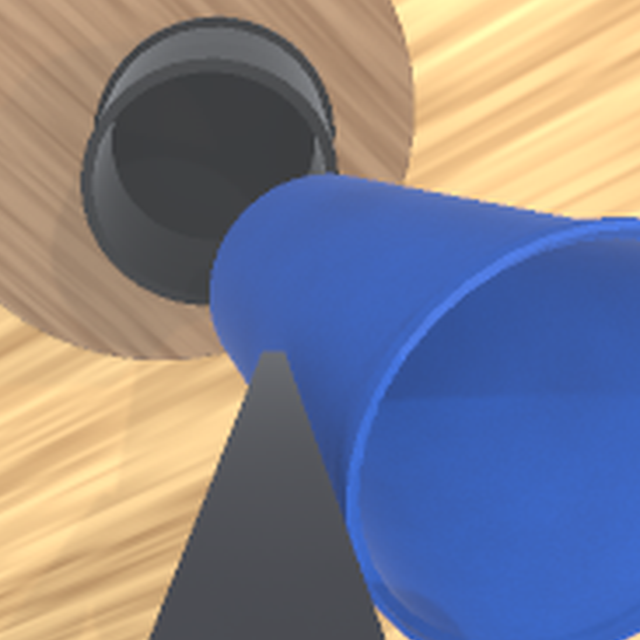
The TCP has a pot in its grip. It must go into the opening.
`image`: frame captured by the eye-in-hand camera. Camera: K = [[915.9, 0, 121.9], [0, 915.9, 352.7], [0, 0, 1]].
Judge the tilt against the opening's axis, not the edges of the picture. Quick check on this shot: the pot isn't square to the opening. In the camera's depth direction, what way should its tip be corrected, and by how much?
Toward the camera, 8°
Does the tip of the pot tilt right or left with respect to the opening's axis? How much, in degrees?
Left, 18°
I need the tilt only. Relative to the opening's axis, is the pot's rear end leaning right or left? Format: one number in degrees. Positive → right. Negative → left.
18
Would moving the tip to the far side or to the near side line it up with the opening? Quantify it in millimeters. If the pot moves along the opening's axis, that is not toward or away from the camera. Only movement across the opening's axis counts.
Near side, 17 mm
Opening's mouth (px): (207, 190)
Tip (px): (317, 286)
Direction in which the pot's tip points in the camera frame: [-0.19, -0.33, 0.92]
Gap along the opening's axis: 13 mm
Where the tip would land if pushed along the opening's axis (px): (312, 260)
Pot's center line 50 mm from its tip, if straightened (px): (340, 427)
